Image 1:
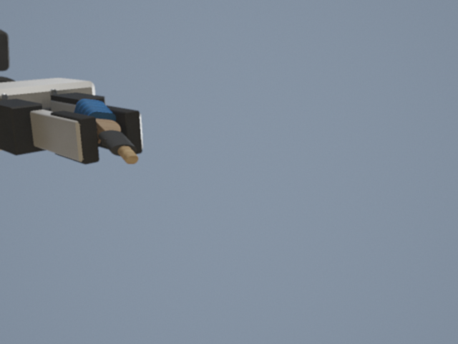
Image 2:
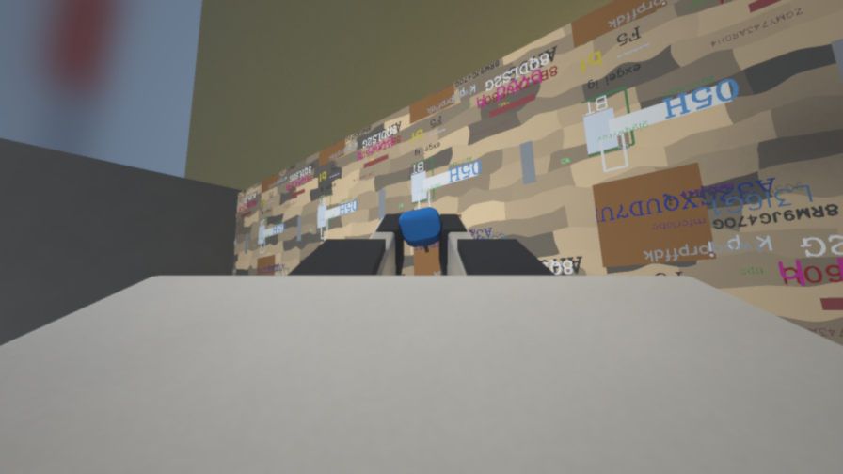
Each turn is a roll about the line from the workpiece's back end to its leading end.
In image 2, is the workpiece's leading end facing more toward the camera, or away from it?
away
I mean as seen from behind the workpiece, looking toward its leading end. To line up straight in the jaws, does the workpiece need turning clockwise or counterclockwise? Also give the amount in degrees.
11.6 degrees clockwise
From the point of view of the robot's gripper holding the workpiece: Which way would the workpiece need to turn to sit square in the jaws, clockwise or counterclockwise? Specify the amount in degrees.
11.6 degrees clockwise
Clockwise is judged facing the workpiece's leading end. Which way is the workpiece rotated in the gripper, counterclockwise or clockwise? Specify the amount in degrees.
11.6 degrees clockwise
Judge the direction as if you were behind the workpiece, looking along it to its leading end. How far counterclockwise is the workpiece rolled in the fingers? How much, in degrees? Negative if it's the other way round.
11.6
